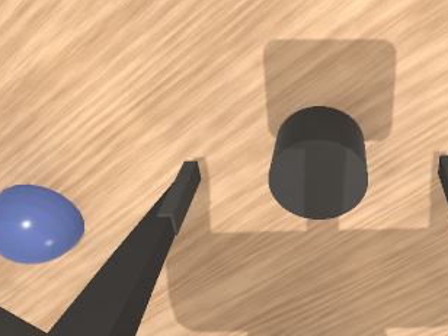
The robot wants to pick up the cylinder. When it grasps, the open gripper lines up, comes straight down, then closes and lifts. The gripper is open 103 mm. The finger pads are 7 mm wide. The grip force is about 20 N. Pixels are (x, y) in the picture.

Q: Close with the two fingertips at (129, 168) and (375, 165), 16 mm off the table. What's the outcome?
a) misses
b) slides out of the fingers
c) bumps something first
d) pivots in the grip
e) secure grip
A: e
